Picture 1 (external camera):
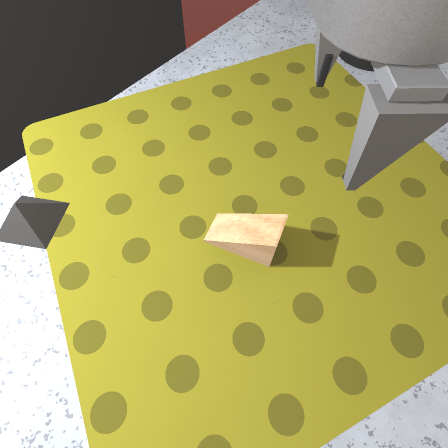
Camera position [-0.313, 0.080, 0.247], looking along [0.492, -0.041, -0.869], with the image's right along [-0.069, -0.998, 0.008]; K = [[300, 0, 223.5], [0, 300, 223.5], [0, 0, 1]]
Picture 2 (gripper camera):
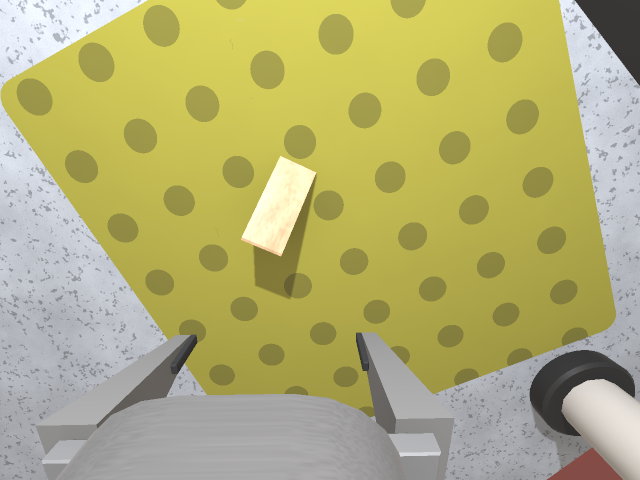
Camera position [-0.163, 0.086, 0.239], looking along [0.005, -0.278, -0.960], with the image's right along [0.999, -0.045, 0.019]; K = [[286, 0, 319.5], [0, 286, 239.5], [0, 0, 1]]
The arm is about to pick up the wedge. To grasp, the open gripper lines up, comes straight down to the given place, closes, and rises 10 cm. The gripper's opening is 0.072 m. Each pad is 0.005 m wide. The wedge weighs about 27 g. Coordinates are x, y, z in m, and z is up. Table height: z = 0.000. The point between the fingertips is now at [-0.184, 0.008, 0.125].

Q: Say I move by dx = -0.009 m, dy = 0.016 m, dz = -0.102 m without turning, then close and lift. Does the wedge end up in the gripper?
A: No.

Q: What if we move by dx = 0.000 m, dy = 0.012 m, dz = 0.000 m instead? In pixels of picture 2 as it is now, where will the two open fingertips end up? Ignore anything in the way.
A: [193, 315] and [355, 313]

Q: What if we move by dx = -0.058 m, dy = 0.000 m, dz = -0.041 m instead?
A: [124, 301] and [247, 299]

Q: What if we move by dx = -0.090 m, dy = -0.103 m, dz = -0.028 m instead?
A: [101, 456] and [213, 453]

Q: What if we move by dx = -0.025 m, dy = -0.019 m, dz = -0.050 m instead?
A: [193, 318] and [306, 316]
